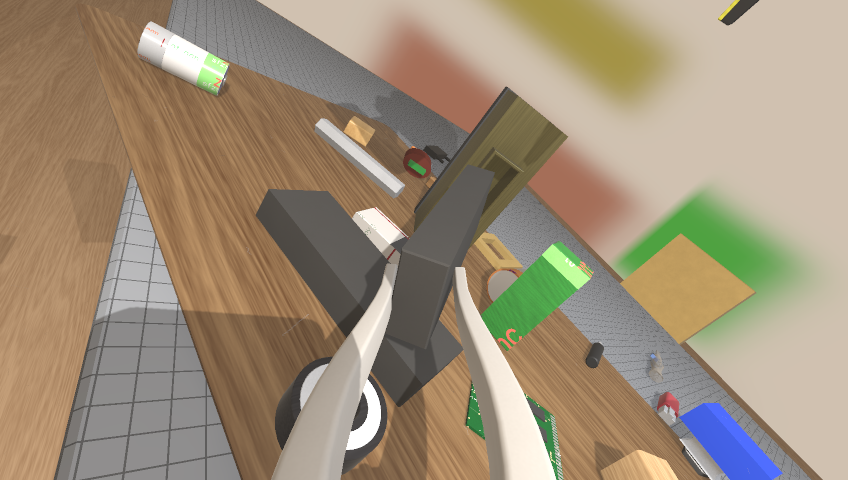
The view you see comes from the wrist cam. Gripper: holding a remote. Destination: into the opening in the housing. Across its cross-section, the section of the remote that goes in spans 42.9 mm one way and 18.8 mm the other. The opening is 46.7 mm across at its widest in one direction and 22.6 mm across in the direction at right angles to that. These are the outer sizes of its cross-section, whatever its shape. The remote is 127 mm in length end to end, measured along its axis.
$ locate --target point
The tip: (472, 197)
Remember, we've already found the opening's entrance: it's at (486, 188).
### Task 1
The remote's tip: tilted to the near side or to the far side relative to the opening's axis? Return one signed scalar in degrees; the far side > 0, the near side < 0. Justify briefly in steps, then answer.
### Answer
Tip at (472, 197)
50 mm back along its center line: (457, 225)
If it were straight, that would be at (480, 230)
The difference has a component of 9.8 px to the near side
At about 1.55 px/mm, that's 9.8 / 1.55 = 6.3 mm
Its tail end leans asin(6.3 / 50) = 7° that way, so its tip points to the far side
Final answer: 7

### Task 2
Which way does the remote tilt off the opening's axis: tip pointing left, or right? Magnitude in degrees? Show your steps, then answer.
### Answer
Tip at (472, 197)
50 mm back along its center line: (457, 225)
If it were straight, that would be at (480, 230)
The difference has a component of 21.0 px left
At about 1.76 px/mm, that's 21.0 / 1.76 = 11.9 mm
Its tail end leans asin(11.9 / 50) = 14° that way, so its tip points right
Final answer: Right, 14°

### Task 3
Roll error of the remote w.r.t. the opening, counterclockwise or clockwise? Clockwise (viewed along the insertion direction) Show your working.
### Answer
Across its tip, its midline runs from (460, 193) to (484, 201)
Matched to the opening, that would run from (463, 189) to (482, 205)
So it's rolled about 23° counterclockwise
Final answer: Counterclockwise

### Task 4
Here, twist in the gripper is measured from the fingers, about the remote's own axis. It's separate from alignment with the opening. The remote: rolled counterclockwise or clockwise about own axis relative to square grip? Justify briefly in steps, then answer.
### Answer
Across its tip, its midline runs from (460, 193) to (484, 201)
Square in the fingers, that would run from (460, 195) to (485, 198)
So it's rolled about 10° clockwise
Final answer: Clockwise

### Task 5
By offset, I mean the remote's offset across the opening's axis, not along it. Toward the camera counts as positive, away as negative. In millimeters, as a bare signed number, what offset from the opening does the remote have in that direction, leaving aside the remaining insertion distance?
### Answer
7.4

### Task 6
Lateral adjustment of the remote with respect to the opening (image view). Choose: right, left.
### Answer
Right

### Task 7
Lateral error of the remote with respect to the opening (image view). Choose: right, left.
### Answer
Left

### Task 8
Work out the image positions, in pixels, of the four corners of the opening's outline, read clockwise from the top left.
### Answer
(495, 155), (518, 172), (479, 219), (456, 203)

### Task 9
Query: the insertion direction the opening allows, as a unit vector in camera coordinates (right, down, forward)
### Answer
[0.03, -0.48, 0.88]

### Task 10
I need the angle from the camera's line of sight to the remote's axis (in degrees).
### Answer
21°

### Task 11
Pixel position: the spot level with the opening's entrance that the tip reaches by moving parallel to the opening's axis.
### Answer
(469, 184)
